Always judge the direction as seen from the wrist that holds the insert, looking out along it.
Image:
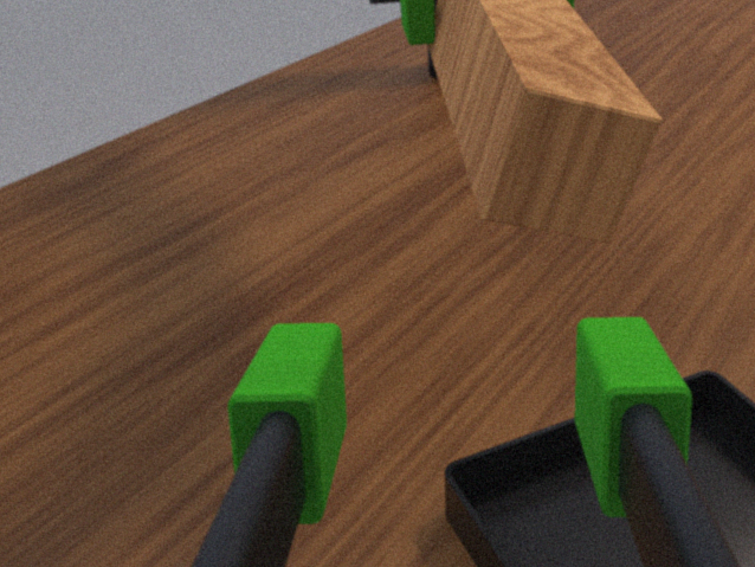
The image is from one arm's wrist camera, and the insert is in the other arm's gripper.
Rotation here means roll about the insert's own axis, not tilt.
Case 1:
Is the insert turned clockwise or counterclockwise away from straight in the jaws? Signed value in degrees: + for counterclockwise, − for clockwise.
18
